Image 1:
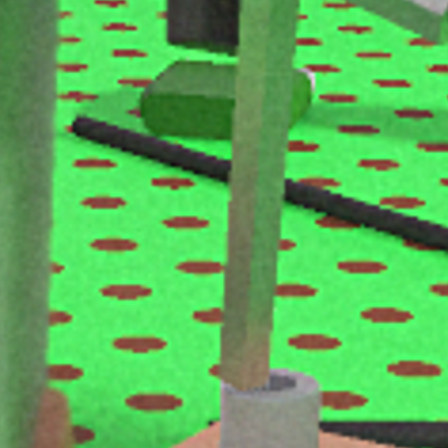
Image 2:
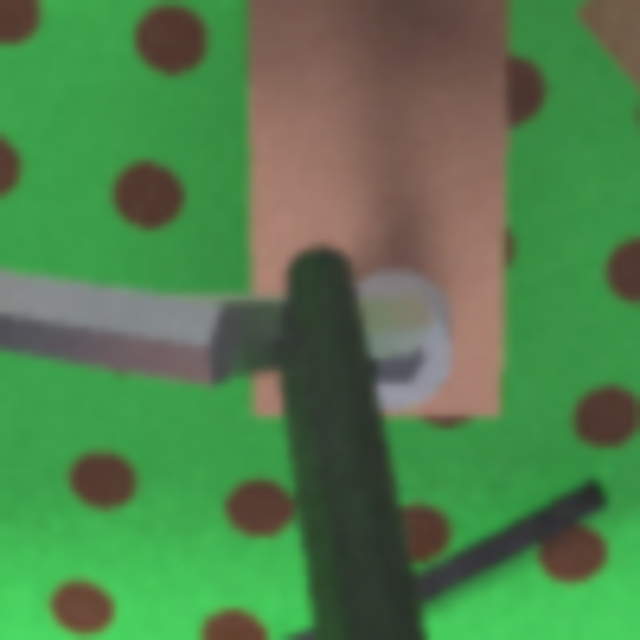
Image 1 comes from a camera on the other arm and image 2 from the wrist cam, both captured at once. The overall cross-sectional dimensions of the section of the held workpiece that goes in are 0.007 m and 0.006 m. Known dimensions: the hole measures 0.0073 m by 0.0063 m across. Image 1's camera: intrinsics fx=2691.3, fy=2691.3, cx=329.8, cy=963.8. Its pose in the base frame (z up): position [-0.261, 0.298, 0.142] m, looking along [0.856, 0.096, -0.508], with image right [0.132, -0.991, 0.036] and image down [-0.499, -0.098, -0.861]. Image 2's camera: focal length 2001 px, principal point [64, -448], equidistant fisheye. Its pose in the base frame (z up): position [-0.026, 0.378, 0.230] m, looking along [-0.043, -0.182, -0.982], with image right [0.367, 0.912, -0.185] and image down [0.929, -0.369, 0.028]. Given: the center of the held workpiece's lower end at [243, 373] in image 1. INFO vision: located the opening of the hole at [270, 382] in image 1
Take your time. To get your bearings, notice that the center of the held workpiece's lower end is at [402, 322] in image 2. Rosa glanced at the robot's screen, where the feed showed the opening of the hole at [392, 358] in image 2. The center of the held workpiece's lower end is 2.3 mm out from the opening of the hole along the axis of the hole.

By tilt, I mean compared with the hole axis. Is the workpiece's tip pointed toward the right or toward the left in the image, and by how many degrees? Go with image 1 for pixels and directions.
Toward the left, 2°

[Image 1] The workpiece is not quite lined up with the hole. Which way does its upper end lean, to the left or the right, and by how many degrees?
To the right, 2°

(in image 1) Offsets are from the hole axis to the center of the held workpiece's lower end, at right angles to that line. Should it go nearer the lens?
No

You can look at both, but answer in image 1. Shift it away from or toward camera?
Away

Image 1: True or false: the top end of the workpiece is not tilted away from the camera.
True

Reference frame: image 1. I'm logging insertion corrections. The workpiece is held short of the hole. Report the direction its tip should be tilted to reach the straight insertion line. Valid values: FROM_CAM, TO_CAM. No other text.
TO_CAM

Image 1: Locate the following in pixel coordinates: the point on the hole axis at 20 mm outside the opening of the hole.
[274, 218]

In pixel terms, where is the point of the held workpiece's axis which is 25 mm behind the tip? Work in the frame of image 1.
[255, 211]

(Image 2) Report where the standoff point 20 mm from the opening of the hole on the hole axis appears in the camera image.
[385, 444]

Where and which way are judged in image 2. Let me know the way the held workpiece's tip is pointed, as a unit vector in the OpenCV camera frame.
[0.42, 0.33, 0.85]

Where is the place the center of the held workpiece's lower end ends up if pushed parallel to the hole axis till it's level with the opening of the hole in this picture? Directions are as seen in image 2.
[402, 313]

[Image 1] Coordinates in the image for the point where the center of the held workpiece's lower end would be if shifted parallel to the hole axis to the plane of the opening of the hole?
[243, 392]

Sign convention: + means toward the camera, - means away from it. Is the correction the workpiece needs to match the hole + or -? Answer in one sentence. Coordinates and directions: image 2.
The correction is -.
